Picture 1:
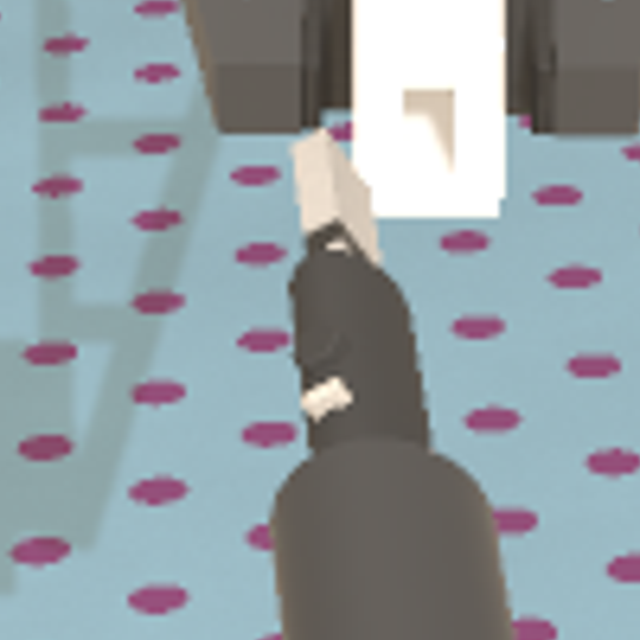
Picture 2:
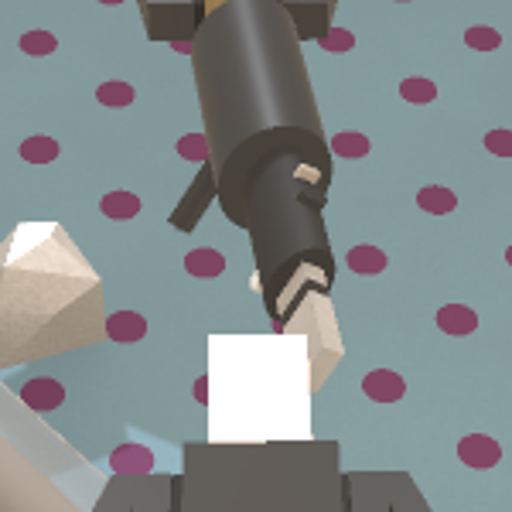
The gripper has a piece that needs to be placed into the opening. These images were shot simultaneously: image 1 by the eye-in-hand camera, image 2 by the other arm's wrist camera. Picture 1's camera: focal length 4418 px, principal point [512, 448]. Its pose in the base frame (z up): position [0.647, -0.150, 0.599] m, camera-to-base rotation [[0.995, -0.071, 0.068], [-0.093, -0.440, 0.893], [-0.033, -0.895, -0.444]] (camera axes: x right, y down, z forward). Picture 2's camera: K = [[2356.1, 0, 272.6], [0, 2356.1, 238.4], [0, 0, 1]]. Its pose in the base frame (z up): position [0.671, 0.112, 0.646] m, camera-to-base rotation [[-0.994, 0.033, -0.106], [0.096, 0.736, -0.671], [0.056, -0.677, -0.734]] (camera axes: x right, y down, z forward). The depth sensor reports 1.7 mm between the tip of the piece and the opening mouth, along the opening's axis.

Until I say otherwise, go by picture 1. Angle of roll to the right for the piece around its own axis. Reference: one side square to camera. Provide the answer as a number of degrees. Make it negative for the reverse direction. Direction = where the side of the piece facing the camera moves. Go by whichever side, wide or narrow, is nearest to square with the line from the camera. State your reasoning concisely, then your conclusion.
Across its tip, its midline runs from [313, 173] to [347, 155]
Square to the camera, that would run from [310, 166] to [349, 161]
So it's rolled about 24° to the left
So: -24
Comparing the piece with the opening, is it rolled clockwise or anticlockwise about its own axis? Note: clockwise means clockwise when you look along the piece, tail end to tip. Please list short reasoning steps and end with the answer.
Across its tip, its midline runs from [313, 173] to [347, 155]
Matched to the opening, that would run from [310, 165] to [349, 163]
So it's rolled about 31° anticlockwise
So: anticlockwise
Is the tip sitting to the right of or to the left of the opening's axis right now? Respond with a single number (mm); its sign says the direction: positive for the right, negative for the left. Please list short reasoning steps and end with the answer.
Tip at [330, 164], opening at [428, 130]
Gap along the axis ≈ 1.7 mm
Pushed straight in, it lands at [331, 142]
Its miss has a component of 96.7 px to the left
Scale that way ≈ 24.35 px/mm
Offset = 96.7 / 24.35 = 4.0 mm
So: -4.0
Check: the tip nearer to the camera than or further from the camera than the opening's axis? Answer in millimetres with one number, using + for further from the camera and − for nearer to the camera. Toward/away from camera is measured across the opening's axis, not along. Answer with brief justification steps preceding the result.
Picture 1: tip at [330, 164], opening at [428, 130]
Picture 2: tip at [319, 370], opening at [258, 382]
Let g be the gap along the axis, d the offset away from picture 1's camera, and s the offset to the right in picture 1
s ≈ -4.0 mm
In picture 1 it looks 1.4 mm out along the axis: 0.5 g + 0.86 d + 0.02 s = 1.4
In picture 2 it looks 0.7 mm out along the axis: 0.68 g - 0.73 d = 0.7
Solving: g = 1.8 mm, d = 0.7 mm
So: 0.7
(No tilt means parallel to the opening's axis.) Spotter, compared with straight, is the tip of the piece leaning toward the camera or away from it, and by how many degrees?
Toward the camera, 5°
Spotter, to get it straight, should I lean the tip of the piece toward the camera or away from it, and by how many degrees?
Away from the camera, 5°
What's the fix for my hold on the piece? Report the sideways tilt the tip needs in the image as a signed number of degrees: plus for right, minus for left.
6°
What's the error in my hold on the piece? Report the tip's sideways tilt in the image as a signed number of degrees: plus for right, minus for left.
-6°
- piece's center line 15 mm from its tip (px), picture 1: [363, 395]
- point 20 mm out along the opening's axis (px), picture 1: [426, 401]
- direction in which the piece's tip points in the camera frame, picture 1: [-0.12, -0.64, 0.76]
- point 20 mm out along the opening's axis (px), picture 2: [253, 187]
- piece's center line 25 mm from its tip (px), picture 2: [271, 164]
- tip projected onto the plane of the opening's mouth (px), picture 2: [320, 388]
